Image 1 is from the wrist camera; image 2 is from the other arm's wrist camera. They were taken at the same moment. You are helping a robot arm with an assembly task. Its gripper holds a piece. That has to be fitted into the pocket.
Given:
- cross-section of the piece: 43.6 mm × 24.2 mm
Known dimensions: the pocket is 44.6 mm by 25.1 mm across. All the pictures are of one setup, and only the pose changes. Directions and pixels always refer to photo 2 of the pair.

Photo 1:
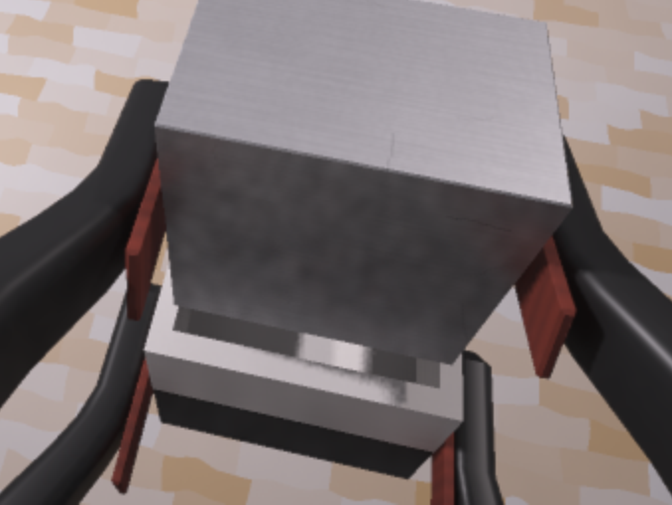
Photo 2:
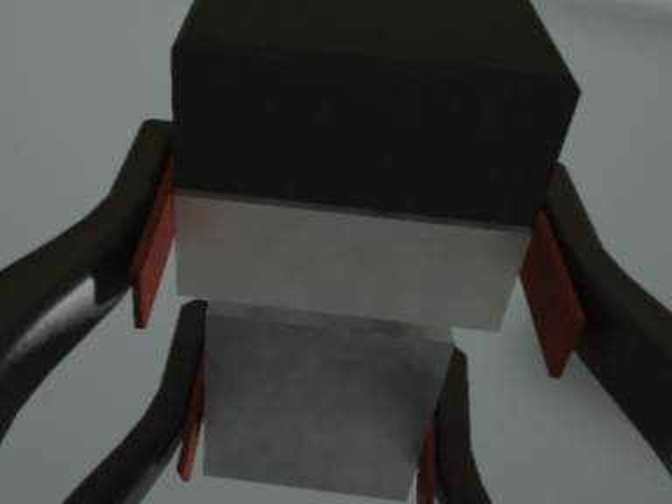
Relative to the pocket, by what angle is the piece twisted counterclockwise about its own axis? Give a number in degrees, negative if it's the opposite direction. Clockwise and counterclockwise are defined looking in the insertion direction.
0
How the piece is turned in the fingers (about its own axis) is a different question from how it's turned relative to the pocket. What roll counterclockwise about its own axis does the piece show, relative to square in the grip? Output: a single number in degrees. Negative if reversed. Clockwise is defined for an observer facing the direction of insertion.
-4
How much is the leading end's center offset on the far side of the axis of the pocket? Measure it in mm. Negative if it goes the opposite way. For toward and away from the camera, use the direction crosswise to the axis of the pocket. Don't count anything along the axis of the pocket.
0
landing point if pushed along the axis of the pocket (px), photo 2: [336, 231]

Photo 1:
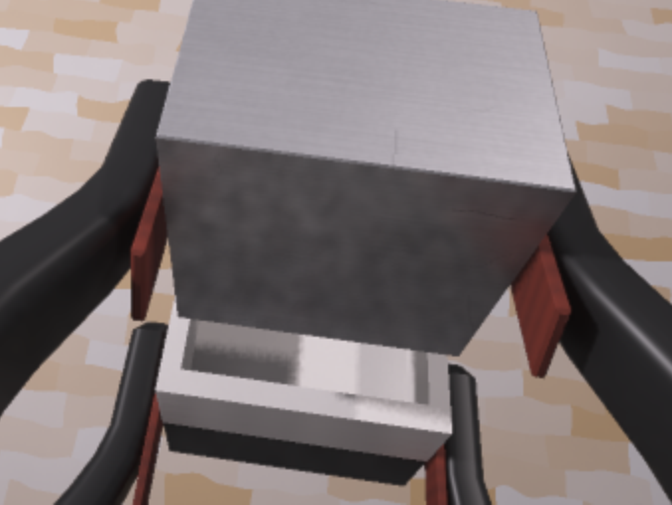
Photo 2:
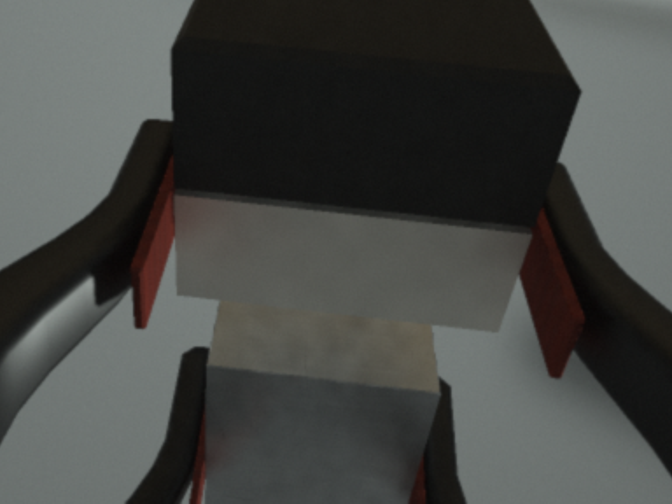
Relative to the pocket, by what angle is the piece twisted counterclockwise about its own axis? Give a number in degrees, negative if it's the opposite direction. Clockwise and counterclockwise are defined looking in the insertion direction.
0
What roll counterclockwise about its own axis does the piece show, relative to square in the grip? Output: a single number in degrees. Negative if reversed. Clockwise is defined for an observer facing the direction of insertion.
0
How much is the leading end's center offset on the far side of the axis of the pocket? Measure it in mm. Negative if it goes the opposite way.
0
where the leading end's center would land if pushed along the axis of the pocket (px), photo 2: [337, 231]
